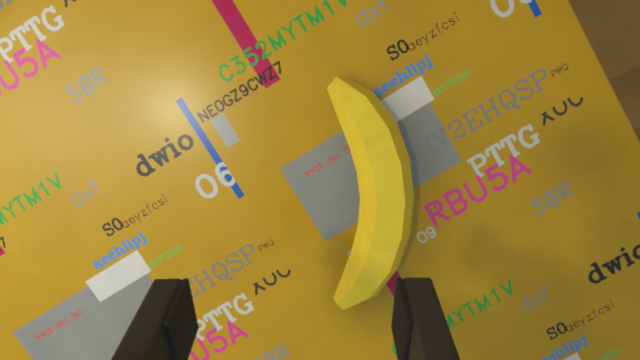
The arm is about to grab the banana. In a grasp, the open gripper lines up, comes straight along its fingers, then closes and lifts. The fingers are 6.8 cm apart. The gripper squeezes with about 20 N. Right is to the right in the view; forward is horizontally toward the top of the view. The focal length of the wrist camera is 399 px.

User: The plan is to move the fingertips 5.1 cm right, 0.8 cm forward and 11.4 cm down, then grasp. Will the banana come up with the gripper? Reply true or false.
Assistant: true

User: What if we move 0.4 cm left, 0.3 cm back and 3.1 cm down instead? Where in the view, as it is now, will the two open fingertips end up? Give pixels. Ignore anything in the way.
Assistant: (208, 276) and (370, 275)

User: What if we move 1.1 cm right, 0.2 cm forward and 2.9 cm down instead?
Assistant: (243, 269) and (408, 268)

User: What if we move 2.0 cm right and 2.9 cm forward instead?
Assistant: (250, 220) and (456, 219)

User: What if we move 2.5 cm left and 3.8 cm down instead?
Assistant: (163, 264) and (319, 264)
